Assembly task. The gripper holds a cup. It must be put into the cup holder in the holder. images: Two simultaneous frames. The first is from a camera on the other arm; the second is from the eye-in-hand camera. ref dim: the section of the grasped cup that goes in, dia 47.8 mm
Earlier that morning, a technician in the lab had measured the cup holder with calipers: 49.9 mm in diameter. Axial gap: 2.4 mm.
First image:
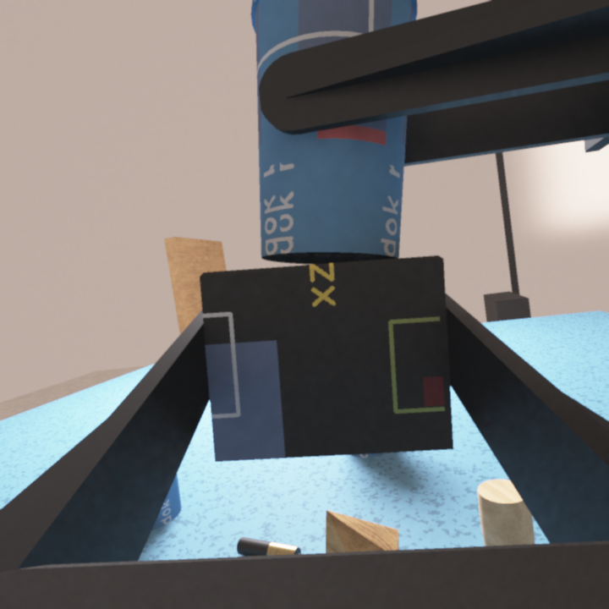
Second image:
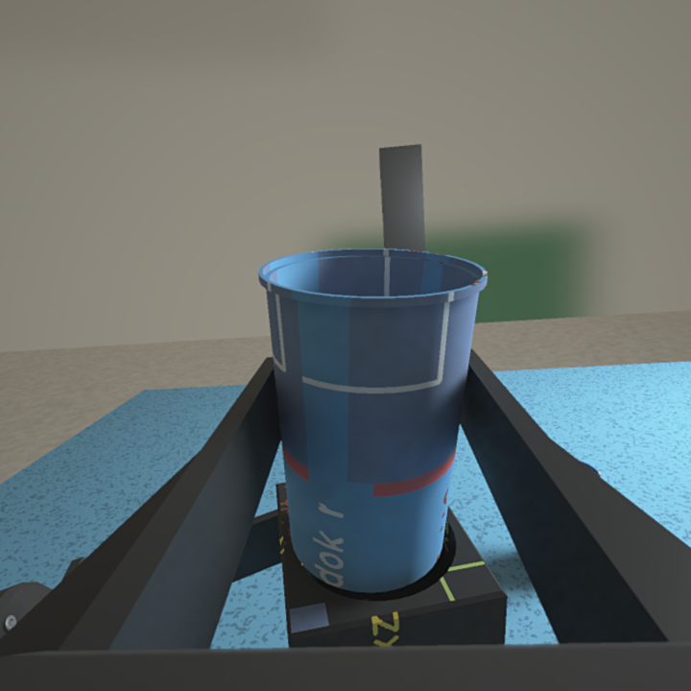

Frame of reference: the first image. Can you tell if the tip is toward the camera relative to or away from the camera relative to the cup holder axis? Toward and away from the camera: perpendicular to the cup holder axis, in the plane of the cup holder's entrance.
Toward

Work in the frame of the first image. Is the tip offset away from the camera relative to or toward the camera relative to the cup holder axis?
Toward

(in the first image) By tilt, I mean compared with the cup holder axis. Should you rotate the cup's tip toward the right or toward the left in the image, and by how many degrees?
Toward the right, 5°

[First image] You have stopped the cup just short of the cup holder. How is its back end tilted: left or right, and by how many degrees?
Right, 5°

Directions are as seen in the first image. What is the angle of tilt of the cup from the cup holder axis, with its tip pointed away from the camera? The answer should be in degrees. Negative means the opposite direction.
-3

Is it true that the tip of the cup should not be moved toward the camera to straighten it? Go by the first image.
Yes

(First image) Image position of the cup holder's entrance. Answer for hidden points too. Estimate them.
(334, 266)

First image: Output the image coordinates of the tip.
(329, 259)

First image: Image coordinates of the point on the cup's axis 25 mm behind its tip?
(330, 188)

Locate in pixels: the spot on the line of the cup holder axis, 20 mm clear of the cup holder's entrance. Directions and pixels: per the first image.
(331, 209)

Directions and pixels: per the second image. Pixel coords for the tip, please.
(366, 529)

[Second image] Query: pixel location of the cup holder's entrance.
(375, 537)

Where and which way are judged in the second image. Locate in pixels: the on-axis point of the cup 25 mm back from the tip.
(367, 463)

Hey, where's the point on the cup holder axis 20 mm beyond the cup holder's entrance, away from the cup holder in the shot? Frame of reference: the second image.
(373, 483)

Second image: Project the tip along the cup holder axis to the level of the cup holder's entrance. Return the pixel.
(366, 535)

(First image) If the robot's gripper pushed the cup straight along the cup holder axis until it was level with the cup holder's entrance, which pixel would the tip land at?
(329, 266)

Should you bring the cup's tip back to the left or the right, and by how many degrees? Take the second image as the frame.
The right, 3°
